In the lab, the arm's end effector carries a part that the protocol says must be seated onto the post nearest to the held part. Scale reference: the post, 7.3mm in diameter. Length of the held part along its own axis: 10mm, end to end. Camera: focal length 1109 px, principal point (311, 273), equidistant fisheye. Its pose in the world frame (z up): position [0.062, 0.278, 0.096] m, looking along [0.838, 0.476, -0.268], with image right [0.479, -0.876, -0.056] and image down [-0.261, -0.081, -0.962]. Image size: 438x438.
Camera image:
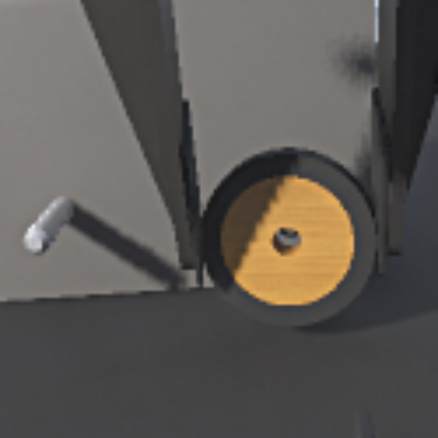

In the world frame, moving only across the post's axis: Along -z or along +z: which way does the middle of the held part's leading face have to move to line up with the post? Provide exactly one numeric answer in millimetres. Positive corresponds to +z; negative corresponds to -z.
1
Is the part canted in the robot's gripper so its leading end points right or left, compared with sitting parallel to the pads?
right
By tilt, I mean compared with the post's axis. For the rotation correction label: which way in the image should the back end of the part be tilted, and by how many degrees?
Right, 8°
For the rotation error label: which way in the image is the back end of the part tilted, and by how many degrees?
Left, 8°
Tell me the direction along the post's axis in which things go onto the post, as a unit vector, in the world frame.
[0.85, 0.52, 0.00]
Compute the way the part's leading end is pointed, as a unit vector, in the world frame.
[0.92, 0.40, 0.01]
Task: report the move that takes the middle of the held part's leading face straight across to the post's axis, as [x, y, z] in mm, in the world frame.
[0.0, 0.0, 0.8]
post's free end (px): (290, 225)
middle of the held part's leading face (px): (291, 232)
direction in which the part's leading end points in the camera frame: [0.09, -0.28, 0.96]
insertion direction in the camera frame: [-0.05, -0.27, 0.96]
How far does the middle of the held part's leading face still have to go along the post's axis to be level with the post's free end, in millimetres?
Can't tell exactly from nearly end-on: roughly 0 to 29 mm. A look from the side would help.
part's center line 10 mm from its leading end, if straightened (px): (292, 241)
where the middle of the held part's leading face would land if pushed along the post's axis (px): (290, 228)
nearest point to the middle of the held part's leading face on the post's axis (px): (291, 229)
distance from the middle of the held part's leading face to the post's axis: 1 mm
